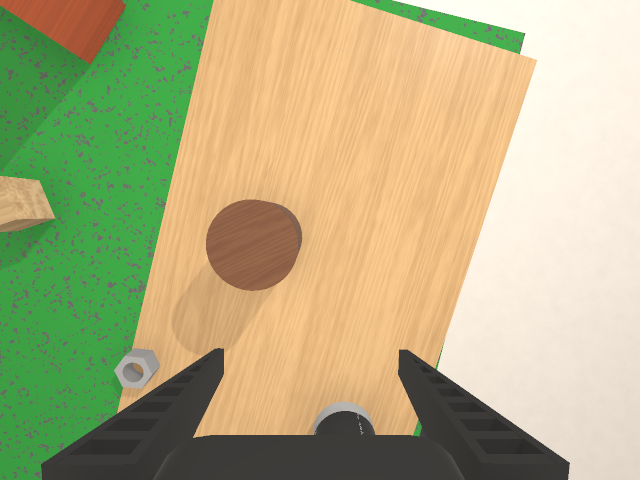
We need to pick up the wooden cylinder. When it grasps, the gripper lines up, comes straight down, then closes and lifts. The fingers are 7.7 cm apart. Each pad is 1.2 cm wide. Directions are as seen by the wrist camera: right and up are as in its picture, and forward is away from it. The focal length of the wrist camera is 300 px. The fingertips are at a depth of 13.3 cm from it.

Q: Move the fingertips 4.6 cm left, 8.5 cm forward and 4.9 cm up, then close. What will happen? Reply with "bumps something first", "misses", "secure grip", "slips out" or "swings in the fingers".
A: misses

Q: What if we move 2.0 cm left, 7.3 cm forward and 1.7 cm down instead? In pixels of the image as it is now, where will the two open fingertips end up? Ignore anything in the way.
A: (228, 342) and (341, 343)

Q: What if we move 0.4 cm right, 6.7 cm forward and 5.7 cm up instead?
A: (262, 233) and (378, 235)

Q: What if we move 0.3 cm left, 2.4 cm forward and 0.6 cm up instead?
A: (232, 330) and (380, 331)

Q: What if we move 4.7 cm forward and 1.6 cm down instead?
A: (249, 356) and (377, 356)

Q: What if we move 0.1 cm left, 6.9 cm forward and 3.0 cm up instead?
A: (255, 275) and (370, 276)

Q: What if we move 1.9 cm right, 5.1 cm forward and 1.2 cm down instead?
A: (281, 346) and (407, 347)

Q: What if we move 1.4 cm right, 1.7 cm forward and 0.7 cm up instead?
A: (263, 334) and (418, 335)

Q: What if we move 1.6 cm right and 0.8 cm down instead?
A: (261, 378) and (435, 379)
